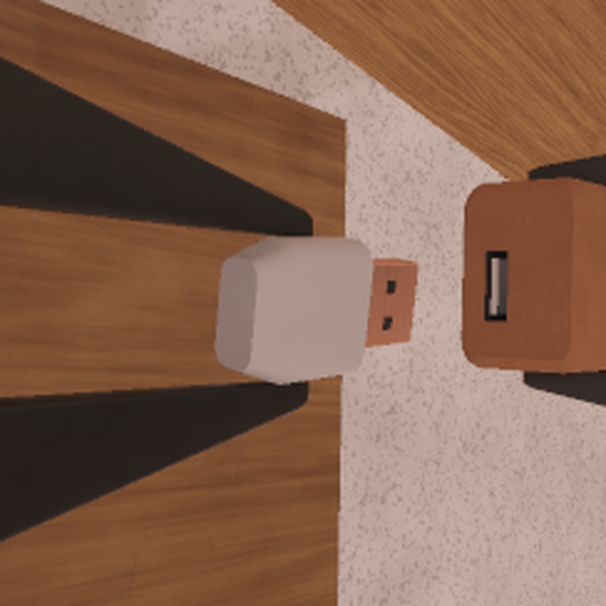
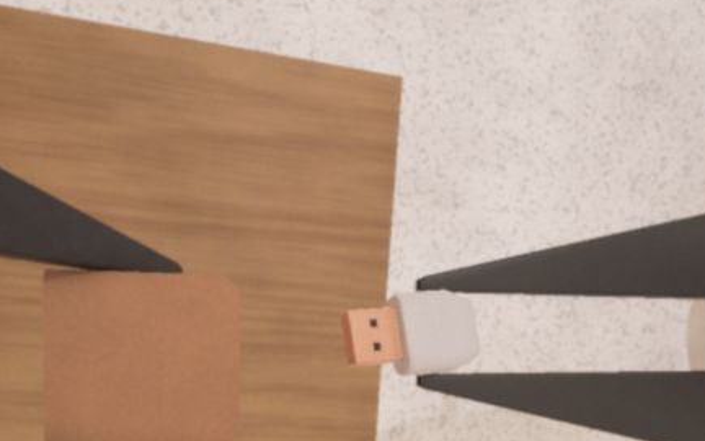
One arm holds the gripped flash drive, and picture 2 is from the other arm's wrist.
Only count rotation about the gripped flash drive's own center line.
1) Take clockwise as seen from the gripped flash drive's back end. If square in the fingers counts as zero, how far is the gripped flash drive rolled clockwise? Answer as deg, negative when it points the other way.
11

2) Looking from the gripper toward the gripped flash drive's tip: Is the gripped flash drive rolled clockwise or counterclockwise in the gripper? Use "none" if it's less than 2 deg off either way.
clockwise

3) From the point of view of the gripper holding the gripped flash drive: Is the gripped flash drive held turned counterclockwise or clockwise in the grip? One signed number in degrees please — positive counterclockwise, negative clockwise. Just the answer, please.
-11
